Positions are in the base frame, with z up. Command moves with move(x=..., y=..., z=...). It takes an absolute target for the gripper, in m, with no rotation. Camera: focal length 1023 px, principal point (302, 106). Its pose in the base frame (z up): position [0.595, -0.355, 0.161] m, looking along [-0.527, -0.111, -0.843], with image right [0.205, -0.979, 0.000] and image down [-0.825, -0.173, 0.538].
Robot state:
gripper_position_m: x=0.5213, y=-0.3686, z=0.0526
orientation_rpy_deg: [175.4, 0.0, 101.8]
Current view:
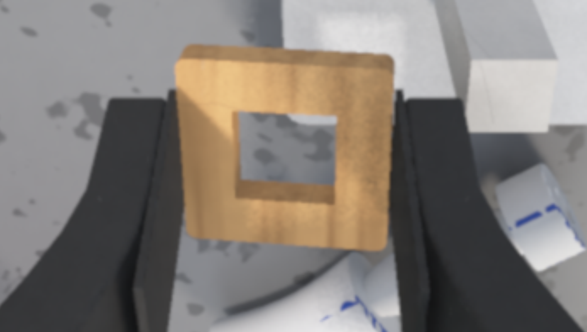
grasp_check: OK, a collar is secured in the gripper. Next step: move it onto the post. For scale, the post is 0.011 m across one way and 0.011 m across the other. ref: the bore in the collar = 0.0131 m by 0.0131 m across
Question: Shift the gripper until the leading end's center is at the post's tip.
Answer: move(x=0.5322, y=-0.3958, z=0.0501)

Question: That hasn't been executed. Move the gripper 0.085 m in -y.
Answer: move(x=0.5213, y=-0.4536, z=0.0526)
